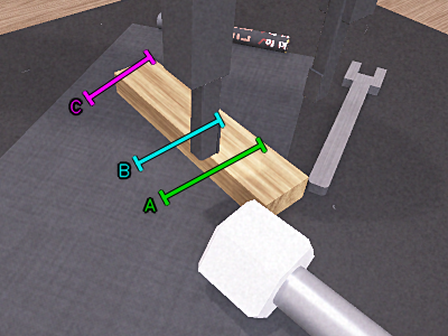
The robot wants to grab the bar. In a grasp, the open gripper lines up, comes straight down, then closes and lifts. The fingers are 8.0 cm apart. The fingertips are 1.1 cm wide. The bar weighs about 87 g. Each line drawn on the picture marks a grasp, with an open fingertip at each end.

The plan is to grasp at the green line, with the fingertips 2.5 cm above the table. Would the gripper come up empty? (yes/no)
yes
